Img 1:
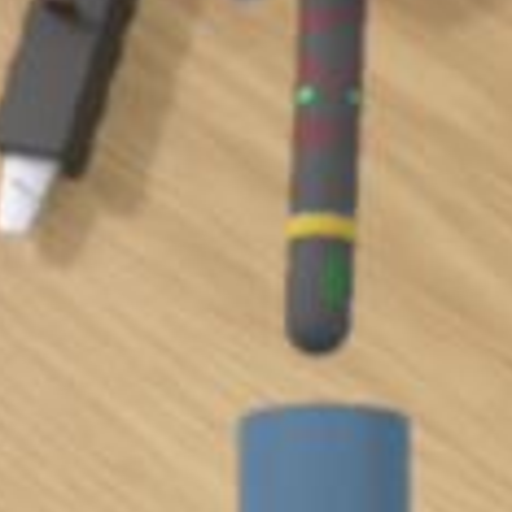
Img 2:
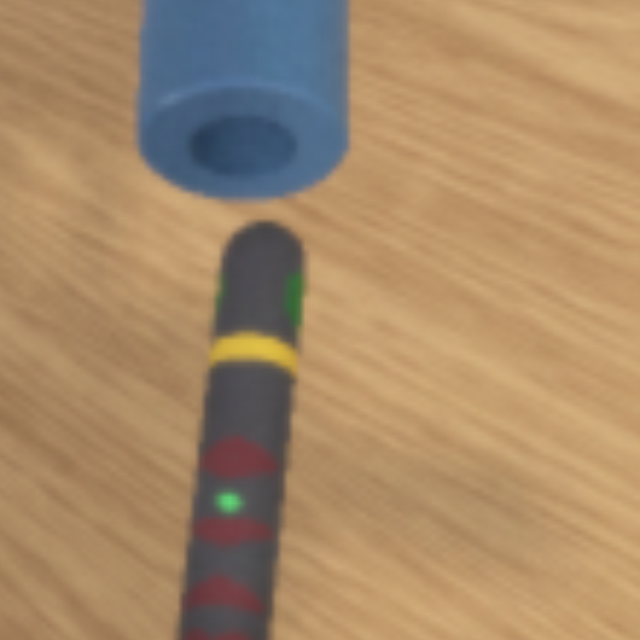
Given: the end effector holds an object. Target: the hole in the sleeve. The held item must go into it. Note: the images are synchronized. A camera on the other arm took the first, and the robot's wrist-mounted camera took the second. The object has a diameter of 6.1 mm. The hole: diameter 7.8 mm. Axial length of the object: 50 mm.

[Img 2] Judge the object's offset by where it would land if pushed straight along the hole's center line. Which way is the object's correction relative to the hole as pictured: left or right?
Left

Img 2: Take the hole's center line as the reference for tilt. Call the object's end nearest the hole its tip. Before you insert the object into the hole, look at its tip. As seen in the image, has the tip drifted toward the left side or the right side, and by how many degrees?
The right side, 4 degrees

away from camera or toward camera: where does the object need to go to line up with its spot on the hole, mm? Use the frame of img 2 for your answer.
toward camera, 0.7 mm

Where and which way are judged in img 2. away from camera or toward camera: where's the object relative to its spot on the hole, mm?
away from camera, 0.7 mm

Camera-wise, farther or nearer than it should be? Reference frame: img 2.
Farther
